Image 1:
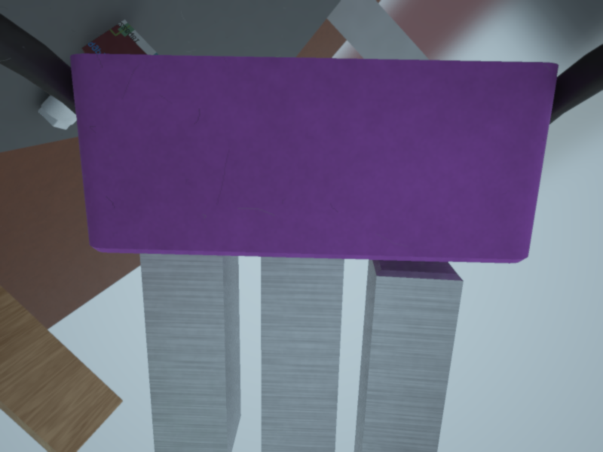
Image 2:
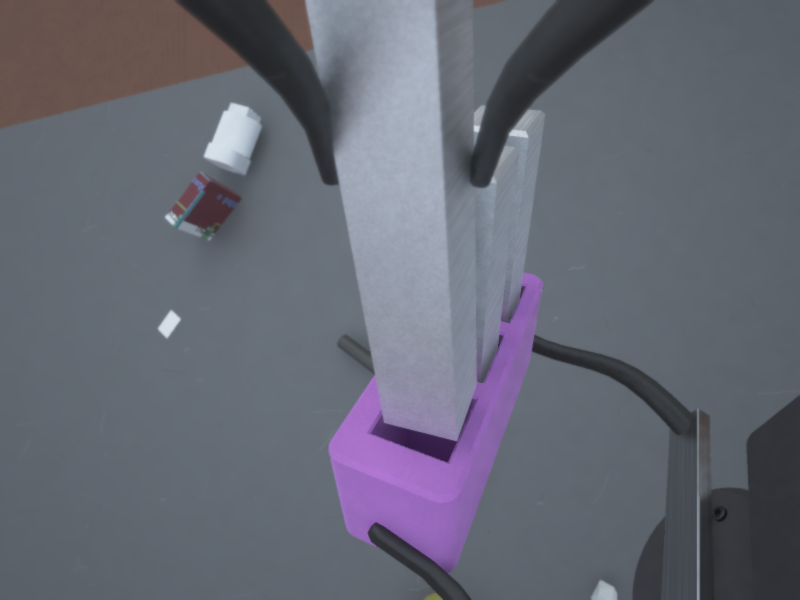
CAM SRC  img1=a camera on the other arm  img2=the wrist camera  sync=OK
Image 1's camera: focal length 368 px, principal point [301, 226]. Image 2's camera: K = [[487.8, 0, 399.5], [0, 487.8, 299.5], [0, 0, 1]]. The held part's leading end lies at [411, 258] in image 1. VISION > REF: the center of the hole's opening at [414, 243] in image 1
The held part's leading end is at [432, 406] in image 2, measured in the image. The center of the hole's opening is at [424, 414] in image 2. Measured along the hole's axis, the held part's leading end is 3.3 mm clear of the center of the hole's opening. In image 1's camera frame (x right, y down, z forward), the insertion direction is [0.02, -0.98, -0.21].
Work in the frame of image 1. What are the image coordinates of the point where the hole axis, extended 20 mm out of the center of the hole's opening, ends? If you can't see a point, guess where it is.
[407, 319]
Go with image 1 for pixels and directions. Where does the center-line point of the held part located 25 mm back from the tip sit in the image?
[401, 349]
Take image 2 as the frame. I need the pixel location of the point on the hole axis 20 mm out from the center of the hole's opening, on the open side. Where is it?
[423, 359]
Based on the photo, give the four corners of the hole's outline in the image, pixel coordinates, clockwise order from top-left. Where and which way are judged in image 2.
[404, 375], [475, 397], [448, 461], [370, 432]
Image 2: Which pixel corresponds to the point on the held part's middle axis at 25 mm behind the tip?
[425, 330]
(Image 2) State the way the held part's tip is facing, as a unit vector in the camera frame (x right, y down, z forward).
[0.10, 0.80, 0.60]
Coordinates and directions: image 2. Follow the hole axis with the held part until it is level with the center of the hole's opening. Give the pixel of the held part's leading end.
[432, 414]
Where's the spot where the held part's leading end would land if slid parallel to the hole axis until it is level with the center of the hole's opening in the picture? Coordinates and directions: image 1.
[412, 245]
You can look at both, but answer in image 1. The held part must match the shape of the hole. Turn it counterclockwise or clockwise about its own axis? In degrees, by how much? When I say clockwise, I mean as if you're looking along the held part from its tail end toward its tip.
4° clockwise
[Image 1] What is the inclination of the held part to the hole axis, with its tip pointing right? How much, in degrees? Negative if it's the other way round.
1
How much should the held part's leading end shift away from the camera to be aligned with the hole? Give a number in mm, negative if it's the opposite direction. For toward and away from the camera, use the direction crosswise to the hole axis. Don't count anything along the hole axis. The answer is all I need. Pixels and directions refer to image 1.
1.9
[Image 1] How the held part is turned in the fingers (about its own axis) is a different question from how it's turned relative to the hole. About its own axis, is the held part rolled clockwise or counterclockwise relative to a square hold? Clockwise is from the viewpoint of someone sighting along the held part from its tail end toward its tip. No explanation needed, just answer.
Clockwise
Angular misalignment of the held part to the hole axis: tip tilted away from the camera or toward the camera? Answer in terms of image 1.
Toward
